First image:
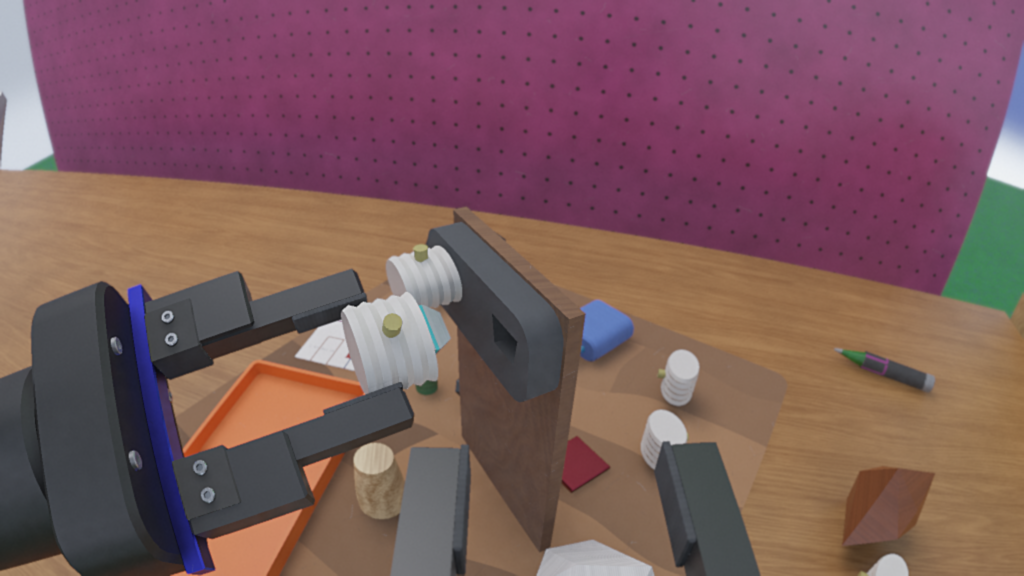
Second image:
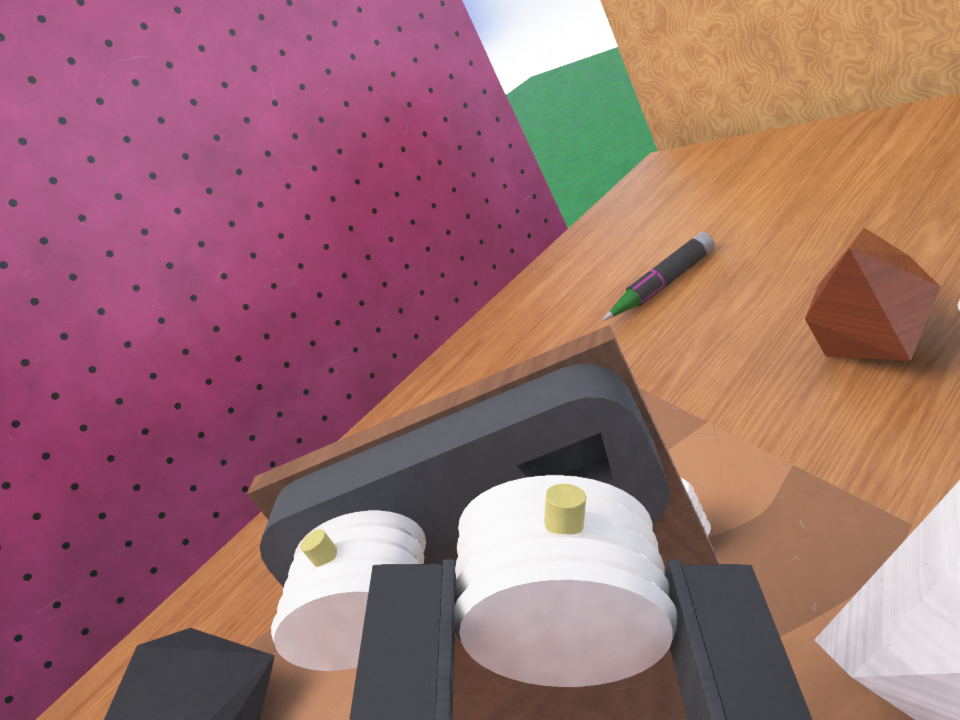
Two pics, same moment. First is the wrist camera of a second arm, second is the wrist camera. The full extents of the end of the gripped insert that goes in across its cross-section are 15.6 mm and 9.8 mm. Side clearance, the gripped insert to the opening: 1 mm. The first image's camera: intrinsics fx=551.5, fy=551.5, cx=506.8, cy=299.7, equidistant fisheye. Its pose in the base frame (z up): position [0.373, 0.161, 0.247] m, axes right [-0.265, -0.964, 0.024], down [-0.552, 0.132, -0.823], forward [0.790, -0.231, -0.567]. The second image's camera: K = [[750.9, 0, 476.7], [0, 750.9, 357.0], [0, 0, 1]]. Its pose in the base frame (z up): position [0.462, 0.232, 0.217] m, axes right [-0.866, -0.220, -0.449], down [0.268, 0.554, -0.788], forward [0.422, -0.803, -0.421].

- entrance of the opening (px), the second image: (570,471)
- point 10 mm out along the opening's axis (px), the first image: (477,348)
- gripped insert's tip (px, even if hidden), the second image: (552,498)
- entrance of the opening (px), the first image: (503,340)
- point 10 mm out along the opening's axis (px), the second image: (575,503)
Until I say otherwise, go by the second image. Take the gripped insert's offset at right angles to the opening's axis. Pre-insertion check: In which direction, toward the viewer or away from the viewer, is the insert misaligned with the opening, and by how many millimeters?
Toward the viewer, 11.4 mm
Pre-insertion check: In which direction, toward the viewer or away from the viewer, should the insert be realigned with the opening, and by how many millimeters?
Away from the viewer, 11.4 mm
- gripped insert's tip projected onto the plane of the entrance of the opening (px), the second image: (543,426)
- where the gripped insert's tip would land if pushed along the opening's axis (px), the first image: (504,311)
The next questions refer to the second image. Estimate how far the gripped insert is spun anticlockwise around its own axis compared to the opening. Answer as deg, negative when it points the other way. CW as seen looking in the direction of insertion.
-27
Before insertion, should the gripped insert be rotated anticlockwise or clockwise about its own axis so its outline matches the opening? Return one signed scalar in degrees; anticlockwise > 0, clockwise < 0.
+27
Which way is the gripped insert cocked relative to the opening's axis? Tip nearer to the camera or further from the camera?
further
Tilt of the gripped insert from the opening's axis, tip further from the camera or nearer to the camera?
further
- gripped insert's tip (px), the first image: (443,329)
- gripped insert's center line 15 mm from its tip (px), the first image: (398,341)
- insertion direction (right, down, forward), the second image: [0.01, -0.48, 0.88]
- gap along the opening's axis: 21.8 mm
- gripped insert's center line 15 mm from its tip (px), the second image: (558,560)
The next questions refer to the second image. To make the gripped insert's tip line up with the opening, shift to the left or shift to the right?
right
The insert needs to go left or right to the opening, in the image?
Right
